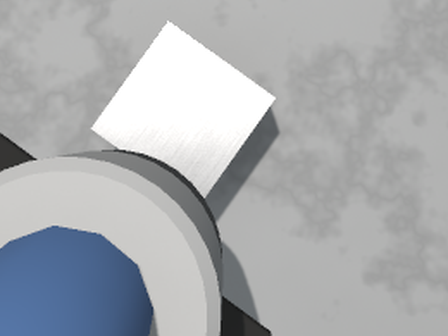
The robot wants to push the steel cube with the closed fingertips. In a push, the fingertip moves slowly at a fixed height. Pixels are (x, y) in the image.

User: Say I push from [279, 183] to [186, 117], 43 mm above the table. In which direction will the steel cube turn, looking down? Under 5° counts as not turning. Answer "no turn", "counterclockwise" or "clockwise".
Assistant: no turn

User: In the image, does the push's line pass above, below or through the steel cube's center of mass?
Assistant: Through it

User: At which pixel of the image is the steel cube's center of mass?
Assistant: [187, 114]

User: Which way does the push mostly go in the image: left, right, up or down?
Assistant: left
